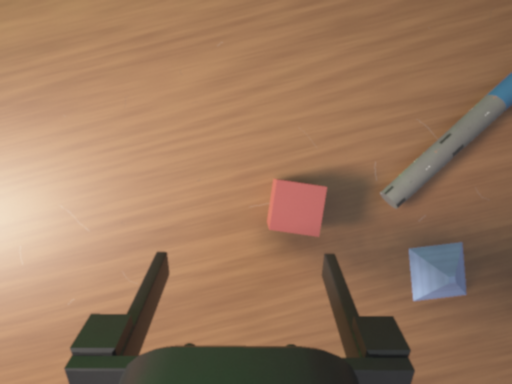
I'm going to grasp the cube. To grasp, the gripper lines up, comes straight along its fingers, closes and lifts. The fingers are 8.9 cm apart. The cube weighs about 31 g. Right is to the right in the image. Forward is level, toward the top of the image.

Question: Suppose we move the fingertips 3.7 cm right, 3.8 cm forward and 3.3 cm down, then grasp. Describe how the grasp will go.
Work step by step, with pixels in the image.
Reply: Open fingertips: (235, 192) and (366, 194)
Their height above the table: 1.9 cm
Way in: clear.
The fingers overlap it by 1.7 cm from their tips.
Width at the pads: 3.4 cm
Once gripped, the pads press on it head-on.
Weight: about 31 g
Center of mass: (294, 205)
The pads can hold that.
Answer: It's held firmly, and lifts cleanly.

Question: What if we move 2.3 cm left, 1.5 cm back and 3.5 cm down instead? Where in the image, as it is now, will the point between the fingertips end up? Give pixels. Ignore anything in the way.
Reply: (214, 269)

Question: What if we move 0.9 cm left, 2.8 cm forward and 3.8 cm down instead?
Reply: (233, 207)
